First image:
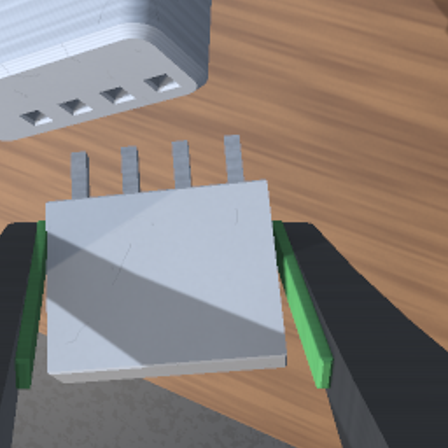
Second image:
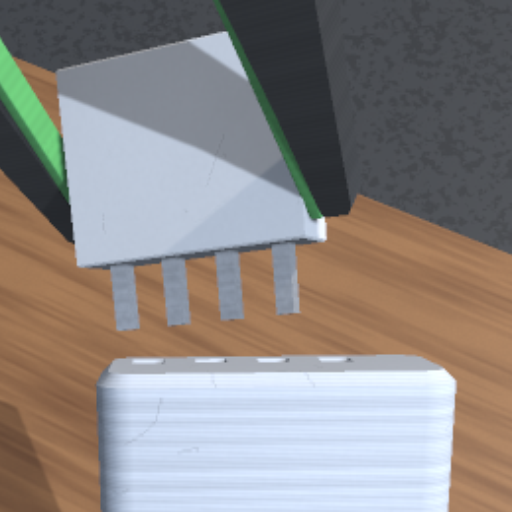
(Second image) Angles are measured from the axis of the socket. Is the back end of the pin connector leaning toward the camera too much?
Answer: No
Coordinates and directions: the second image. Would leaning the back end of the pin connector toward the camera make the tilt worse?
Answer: No
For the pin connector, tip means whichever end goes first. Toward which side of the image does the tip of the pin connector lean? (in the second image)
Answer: Right
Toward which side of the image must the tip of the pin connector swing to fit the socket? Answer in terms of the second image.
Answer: Left
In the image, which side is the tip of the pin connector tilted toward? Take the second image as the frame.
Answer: Right
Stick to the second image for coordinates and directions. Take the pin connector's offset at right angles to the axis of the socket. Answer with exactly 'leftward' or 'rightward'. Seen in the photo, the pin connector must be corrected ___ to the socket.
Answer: rightward
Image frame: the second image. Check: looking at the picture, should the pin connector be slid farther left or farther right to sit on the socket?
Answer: Farther right
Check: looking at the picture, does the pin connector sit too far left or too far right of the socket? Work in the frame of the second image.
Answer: Too far left
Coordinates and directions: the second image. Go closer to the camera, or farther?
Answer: Closer.
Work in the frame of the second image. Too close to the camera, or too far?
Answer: Too far.
